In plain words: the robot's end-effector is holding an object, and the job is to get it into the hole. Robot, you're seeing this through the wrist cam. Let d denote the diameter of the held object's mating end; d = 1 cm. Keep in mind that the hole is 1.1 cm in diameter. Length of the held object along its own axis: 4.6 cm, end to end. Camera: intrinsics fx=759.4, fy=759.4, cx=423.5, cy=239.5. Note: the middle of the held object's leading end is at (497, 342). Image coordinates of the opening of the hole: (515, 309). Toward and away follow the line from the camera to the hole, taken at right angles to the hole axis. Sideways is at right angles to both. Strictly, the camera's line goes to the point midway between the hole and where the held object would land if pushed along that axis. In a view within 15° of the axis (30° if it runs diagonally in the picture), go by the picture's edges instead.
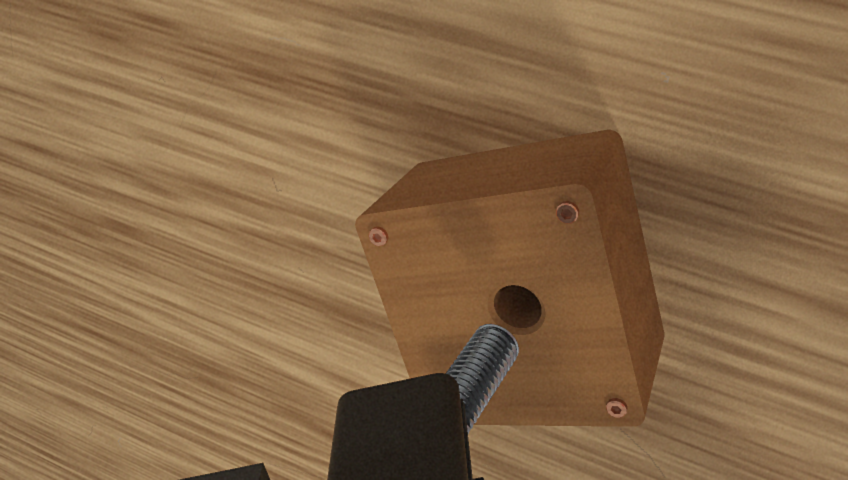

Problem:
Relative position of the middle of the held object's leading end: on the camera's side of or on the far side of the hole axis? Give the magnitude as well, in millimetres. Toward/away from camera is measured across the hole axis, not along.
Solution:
0.0 mm
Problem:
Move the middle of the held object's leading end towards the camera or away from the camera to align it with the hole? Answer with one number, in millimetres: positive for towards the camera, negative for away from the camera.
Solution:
0.0
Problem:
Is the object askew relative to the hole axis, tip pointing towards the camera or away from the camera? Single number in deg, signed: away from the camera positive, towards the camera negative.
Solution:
-5
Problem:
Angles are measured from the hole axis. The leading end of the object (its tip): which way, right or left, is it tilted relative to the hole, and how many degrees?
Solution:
Right, 3°
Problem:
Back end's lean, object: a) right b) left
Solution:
b
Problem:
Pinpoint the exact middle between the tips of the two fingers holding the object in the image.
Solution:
(416, 452)
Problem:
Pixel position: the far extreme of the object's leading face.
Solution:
(489, 357)
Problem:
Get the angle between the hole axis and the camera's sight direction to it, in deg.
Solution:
36 deg
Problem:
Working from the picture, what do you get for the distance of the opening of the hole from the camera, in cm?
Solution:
16.8 cm
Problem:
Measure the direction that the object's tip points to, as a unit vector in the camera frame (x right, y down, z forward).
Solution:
[0.46, -0.48, 0.75]
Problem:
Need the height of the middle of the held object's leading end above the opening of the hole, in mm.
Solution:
13.2 mm
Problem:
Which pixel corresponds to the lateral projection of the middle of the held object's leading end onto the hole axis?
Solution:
(497, 342)
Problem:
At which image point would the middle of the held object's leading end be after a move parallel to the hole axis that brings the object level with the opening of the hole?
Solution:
(516, 309)
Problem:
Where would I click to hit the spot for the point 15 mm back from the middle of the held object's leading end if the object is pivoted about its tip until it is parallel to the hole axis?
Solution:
(473, 386)
